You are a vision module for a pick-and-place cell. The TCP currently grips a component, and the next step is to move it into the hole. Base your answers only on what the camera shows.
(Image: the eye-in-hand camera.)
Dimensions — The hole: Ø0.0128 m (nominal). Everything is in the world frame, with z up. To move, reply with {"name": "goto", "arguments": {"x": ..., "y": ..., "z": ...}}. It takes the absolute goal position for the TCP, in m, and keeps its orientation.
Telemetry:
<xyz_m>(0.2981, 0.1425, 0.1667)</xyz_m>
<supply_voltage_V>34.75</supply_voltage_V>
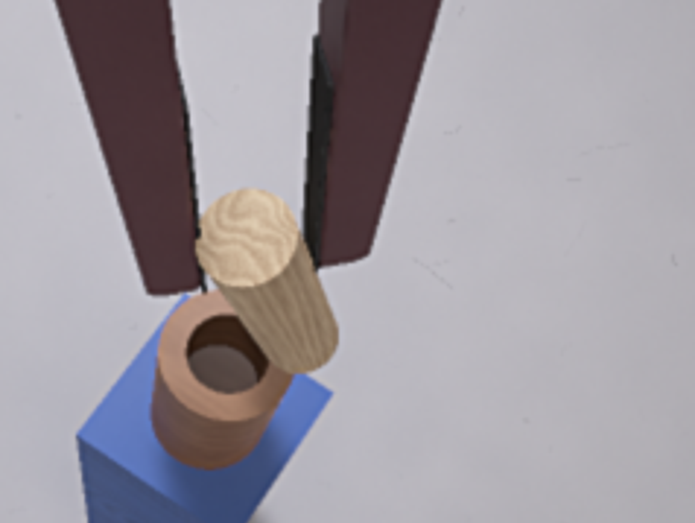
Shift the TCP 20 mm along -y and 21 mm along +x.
{"name": "goto", "arguments": {"x": 0.3191, "y": 0.1225, "z": 0.1667}}
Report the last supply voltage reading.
34.75 V
